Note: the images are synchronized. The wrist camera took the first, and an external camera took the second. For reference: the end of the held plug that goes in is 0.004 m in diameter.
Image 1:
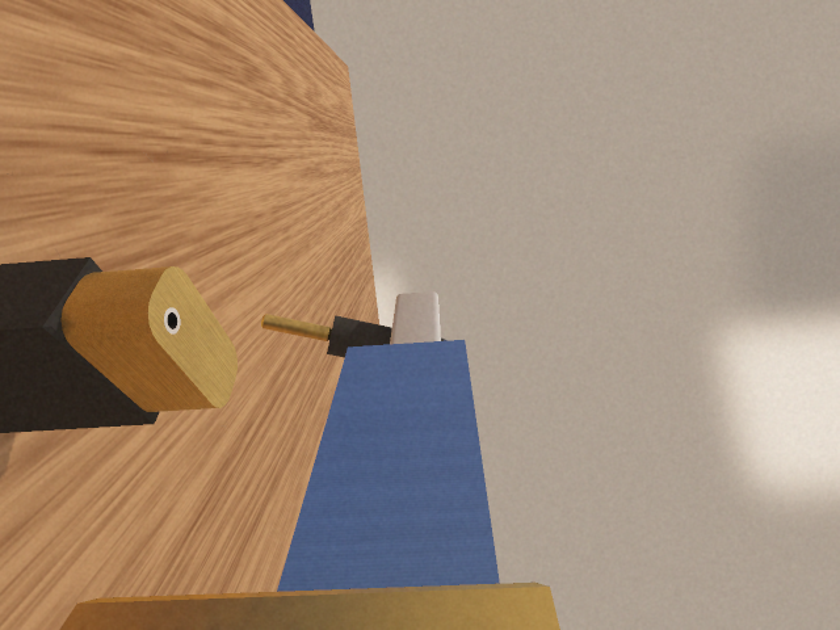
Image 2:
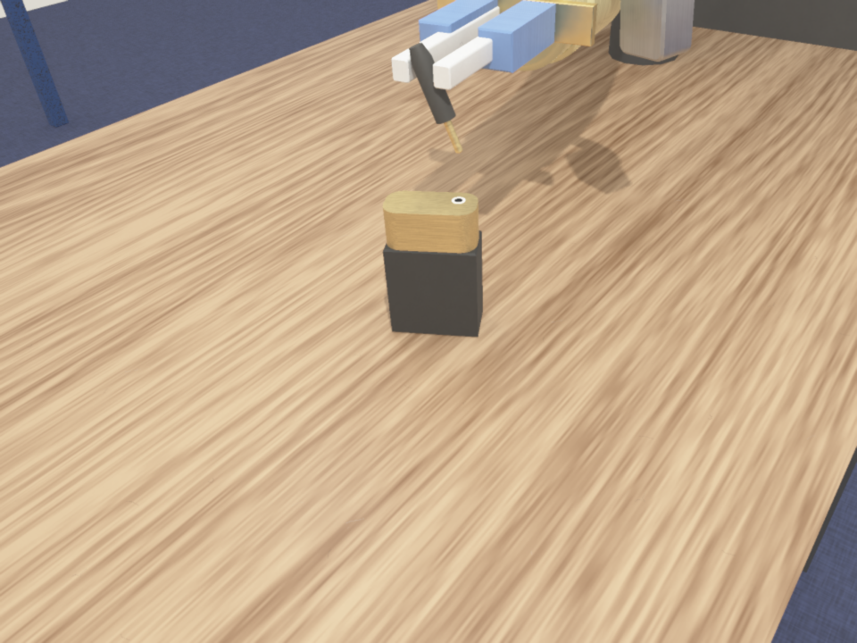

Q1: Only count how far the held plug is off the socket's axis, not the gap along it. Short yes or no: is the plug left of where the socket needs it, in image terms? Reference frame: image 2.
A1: No
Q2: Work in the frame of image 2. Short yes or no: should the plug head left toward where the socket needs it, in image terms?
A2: Yes
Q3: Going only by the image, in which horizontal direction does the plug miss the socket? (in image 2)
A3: Rightward
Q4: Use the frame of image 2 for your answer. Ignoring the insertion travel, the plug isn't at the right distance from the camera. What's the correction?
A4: Bring it closer to the camera.
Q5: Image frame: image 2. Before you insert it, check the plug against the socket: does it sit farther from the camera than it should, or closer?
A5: Farther
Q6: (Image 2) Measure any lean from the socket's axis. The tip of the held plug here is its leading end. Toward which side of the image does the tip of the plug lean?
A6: Right
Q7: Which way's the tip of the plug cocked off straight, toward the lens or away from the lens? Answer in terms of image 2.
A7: Toward
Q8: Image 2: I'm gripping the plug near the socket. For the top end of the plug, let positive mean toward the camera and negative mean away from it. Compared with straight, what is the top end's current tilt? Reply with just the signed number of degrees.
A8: -7
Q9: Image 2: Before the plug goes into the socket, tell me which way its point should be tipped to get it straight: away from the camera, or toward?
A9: Away
